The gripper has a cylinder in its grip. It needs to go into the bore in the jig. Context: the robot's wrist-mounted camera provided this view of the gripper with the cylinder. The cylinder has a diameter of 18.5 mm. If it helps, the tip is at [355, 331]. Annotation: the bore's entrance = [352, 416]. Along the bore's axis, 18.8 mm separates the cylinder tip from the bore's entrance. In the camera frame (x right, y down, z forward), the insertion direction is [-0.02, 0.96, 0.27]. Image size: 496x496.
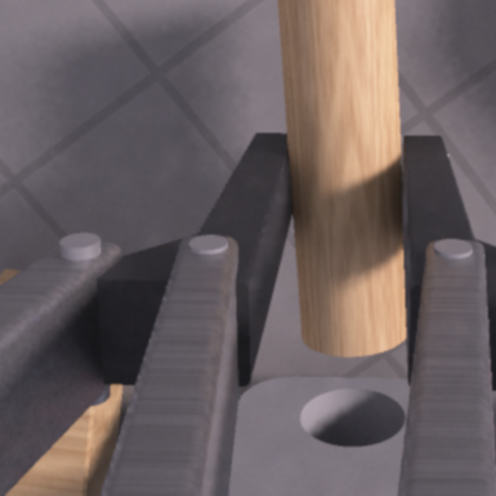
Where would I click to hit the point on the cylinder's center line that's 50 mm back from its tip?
[338, 44]

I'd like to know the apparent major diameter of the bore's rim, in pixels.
105 px

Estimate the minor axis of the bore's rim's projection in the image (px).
58 px

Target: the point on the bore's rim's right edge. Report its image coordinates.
[405, 416]

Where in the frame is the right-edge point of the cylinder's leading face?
[408, 328]

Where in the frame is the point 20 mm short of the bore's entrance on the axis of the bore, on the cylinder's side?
[353, 315]

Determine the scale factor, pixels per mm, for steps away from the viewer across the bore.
3.1

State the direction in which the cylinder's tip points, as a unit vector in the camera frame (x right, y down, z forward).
[0.05, 0.97, 0.24]

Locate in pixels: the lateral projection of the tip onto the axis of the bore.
[353, 322]

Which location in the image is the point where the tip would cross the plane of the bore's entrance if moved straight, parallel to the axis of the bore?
[354, 427]

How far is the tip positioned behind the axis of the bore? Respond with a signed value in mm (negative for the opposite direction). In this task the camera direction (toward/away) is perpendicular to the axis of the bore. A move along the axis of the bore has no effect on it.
-3.6

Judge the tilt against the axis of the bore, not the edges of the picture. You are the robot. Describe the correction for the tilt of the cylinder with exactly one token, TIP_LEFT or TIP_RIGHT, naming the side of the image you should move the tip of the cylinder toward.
TIP_LEFT

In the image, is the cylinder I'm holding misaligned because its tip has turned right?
Yes

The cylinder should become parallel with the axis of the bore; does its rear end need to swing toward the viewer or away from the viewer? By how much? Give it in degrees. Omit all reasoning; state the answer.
toward, 2°

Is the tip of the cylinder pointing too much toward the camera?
Yes

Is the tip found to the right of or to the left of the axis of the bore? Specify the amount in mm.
right, 0.3 mm
